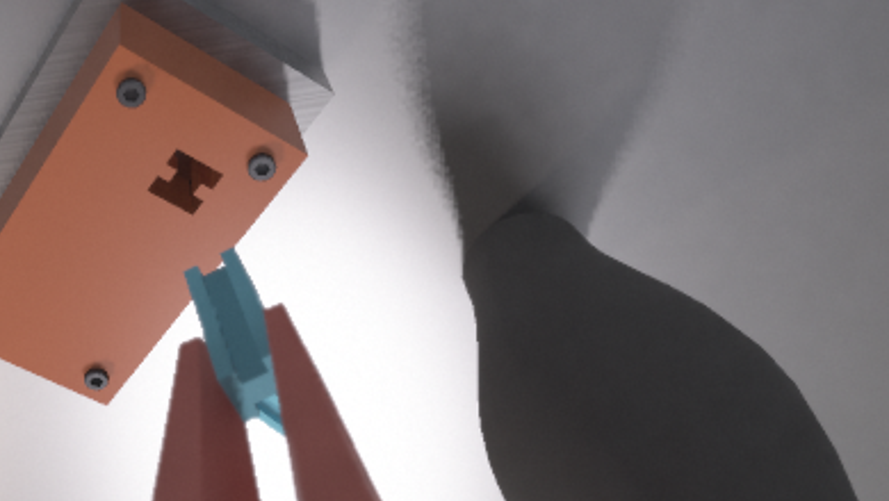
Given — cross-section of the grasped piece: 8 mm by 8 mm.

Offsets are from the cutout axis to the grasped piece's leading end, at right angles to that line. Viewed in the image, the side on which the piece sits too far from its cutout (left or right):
Right
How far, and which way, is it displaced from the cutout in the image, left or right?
3.6 mm right
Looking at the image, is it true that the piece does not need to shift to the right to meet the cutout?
Yes
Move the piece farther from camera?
No
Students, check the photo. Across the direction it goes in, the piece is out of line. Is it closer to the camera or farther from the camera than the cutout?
Farther
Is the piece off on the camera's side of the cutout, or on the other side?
the other side
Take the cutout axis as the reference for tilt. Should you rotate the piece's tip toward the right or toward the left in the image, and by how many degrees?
Toward the right, 7°
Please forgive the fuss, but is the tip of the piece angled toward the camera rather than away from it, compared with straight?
No
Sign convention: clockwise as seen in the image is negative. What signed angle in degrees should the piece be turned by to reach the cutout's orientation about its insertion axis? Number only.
31
